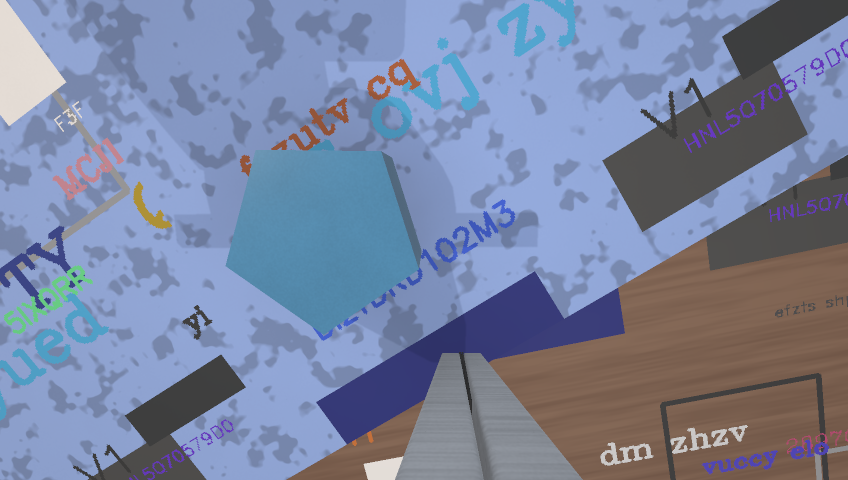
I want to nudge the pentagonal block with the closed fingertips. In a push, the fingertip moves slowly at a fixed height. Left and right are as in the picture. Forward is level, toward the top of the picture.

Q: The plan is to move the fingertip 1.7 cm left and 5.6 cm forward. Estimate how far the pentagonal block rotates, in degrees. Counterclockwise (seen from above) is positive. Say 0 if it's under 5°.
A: 37

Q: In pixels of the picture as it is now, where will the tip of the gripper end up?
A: [411, 215]

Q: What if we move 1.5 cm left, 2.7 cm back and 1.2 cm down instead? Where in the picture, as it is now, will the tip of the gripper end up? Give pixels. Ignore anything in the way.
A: [419, 420]

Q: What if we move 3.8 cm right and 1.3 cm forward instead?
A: [570, 337]
